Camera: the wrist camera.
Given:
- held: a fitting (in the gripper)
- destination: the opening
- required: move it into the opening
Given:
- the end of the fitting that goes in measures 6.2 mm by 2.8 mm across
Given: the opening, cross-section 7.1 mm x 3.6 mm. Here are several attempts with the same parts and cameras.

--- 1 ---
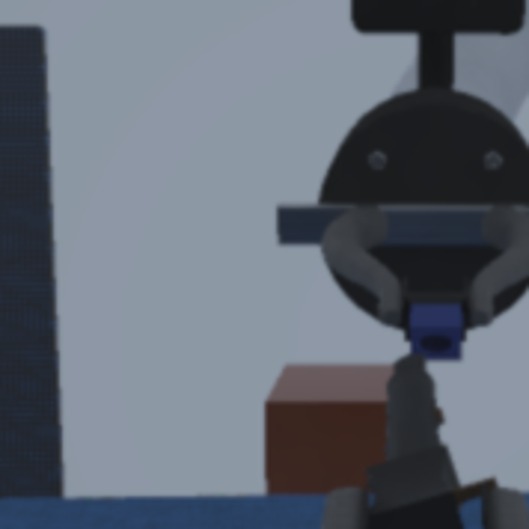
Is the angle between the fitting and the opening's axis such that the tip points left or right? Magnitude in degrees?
2° left
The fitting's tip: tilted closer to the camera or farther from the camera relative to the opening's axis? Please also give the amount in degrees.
1° farther
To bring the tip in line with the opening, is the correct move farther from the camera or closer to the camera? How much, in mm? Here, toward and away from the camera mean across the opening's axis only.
6 mm farther
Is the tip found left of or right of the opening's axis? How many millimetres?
5 mm left
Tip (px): x=409, y=360
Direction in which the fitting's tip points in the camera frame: [-0.03, -0.28, 0.96]

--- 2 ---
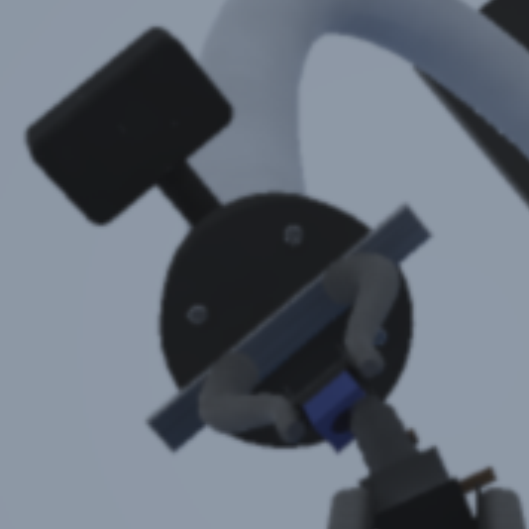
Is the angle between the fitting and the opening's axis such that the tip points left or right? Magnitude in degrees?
2° right
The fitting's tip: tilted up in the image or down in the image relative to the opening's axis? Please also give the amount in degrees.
0°
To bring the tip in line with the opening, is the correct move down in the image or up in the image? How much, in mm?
4 mm down
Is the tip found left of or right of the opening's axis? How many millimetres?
3 mm right
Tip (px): x=364, y=403
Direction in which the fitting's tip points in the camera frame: [-0.15, -0.16, 0.98]

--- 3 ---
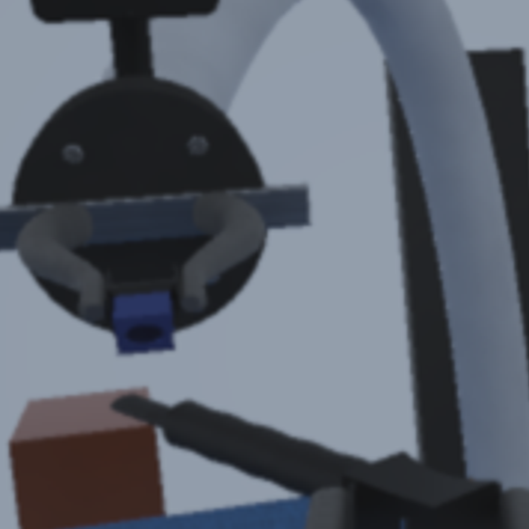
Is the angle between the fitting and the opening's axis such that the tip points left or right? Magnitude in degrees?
34° left
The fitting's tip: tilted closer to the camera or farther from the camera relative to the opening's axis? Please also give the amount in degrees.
5° farther
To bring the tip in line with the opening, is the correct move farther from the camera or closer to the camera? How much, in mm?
3 mm closer
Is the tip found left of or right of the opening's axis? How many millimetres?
3 mm left
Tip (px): x=125, y=402
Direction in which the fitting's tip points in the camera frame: [-0.73, -0.18, 0.66]

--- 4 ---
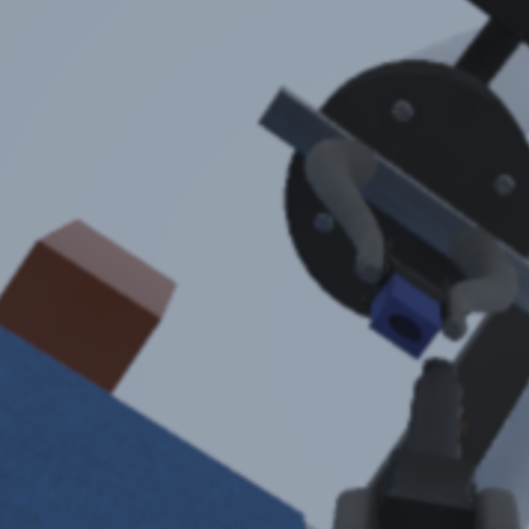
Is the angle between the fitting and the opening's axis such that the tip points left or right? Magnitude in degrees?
2° right
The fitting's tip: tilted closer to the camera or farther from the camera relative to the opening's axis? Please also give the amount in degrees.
2° farther
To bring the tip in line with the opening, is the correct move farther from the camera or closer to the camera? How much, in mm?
7 mm closer
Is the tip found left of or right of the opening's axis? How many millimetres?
6 mm right
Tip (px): x=439, y=364
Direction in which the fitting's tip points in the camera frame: [0.03, -0.27, 0.96]

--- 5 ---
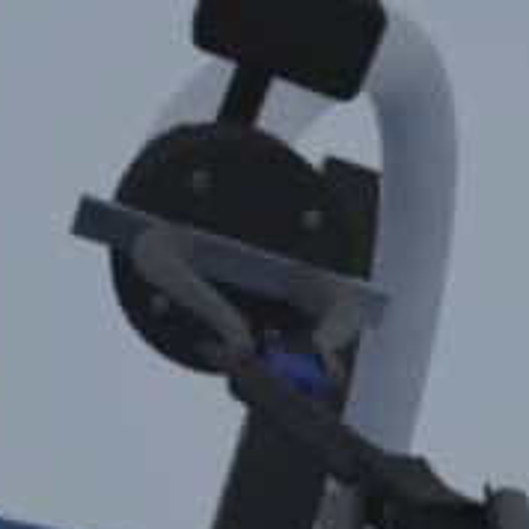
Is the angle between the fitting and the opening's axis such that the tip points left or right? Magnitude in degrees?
15° left
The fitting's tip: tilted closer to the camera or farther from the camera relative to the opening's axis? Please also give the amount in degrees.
9° closer
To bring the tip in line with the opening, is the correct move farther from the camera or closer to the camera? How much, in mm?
23 mm farther
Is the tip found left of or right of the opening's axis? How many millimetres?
11 mm left
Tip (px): x=211, y=350
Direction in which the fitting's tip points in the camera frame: [-0.53, -0.30, 0.79]

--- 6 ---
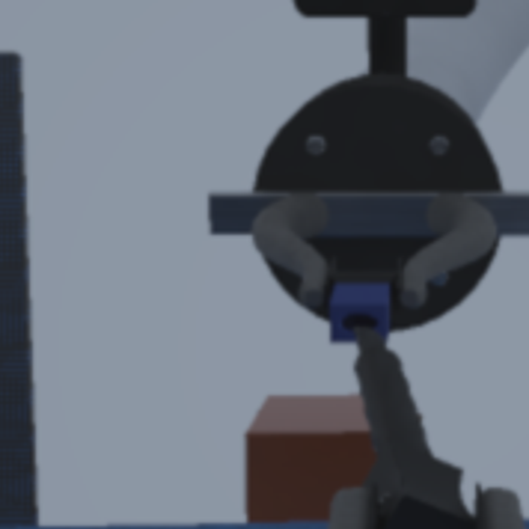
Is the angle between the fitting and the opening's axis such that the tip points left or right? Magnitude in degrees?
8° left
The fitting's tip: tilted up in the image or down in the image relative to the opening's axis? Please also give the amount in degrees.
5° up
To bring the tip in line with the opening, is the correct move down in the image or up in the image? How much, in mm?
0 mm
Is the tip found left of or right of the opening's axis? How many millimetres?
2 mm right
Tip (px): x=369, y=335
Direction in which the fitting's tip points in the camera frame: [-0.14, -0.34, 0.93]

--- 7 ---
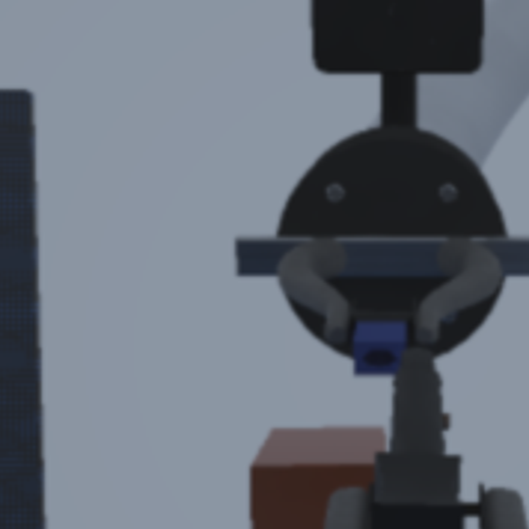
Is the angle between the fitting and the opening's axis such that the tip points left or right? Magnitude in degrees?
0°
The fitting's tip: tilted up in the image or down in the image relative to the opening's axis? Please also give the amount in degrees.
3° up
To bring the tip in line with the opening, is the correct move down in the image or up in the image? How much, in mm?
9 mm down
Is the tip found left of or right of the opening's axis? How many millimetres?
8 mm right
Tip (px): x=417, y=354
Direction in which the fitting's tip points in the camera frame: [-0.01, -0.29, 0.96]
